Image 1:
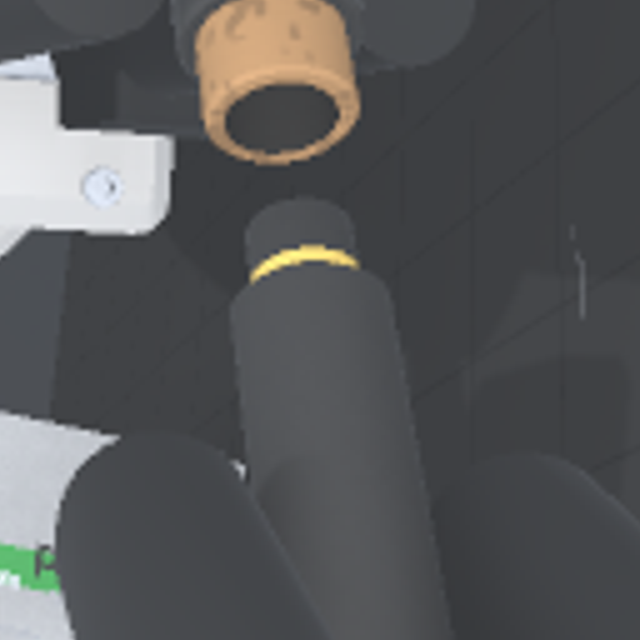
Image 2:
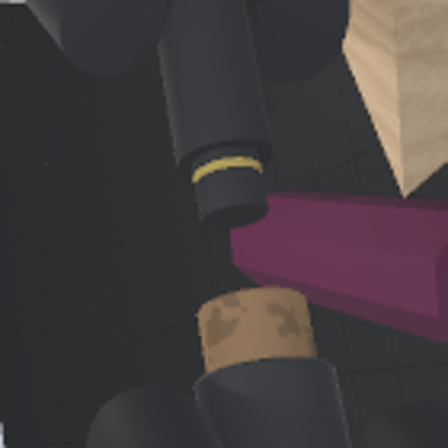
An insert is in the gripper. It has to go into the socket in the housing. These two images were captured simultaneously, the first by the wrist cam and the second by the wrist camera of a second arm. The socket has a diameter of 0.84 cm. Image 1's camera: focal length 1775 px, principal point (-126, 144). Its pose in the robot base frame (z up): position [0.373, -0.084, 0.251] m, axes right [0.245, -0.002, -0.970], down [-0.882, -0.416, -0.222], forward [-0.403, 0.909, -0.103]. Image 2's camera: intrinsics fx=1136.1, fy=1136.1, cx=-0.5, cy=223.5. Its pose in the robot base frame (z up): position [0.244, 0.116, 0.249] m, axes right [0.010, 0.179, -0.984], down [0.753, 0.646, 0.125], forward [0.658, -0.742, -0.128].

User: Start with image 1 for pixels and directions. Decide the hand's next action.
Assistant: It's lined up and straight, so push it straight in.
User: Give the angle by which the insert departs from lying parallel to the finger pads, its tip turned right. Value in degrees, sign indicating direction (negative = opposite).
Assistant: 0.0
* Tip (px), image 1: (297, 227)
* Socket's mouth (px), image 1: (281, 118)
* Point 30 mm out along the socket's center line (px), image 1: (335, 481)
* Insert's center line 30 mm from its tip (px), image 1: (357, 631)
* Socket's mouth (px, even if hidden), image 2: (250, 303)
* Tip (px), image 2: (235, 216)
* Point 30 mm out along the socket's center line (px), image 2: (206, 58)
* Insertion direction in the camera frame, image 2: [0.08, 0.92, -0.38]
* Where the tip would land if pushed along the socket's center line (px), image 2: (250, 303)
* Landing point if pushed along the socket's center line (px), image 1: (281, 118)
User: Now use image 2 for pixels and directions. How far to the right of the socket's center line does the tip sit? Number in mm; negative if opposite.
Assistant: 0
